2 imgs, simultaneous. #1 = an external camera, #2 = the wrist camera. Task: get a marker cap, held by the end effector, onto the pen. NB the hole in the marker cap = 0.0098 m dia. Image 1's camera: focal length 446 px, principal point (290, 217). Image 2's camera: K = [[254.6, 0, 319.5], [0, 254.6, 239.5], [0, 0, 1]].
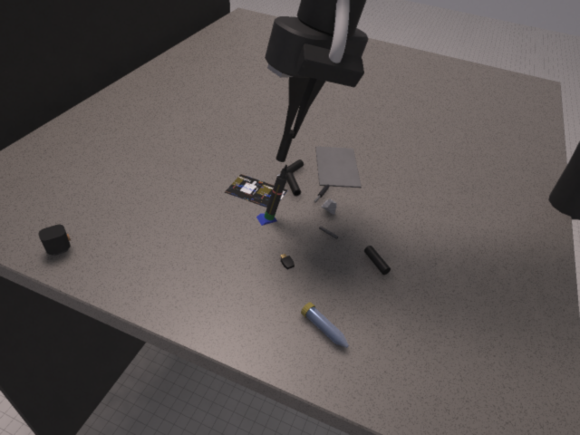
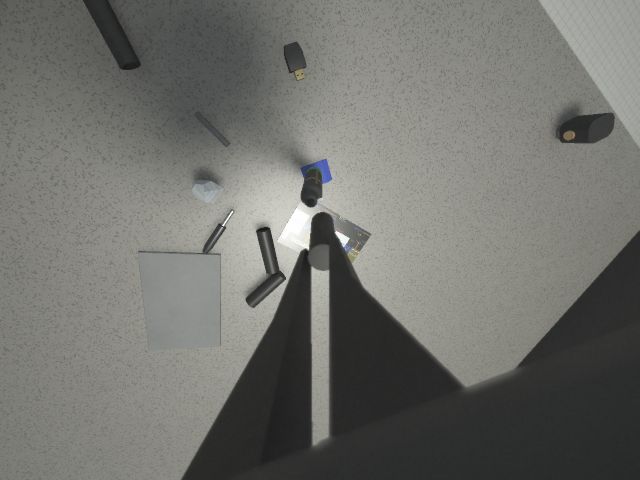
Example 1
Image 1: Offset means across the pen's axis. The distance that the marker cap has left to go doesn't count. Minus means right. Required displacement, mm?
-10.1 mm
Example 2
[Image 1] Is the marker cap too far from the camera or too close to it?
Too far from the camera, by 7.6 mm.
